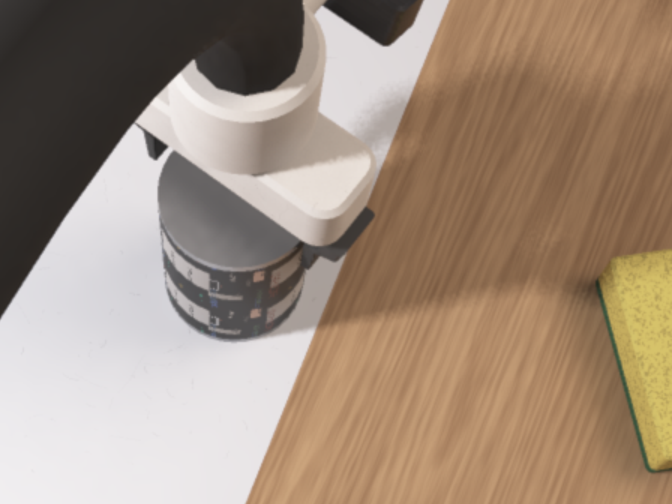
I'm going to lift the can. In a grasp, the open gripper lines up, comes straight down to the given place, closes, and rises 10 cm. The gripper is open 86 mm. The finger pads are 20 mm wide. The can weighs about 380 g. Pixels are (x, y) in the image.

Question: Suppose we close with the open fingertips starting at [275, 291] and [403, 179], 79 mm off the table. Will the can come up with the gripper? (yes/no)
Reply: no
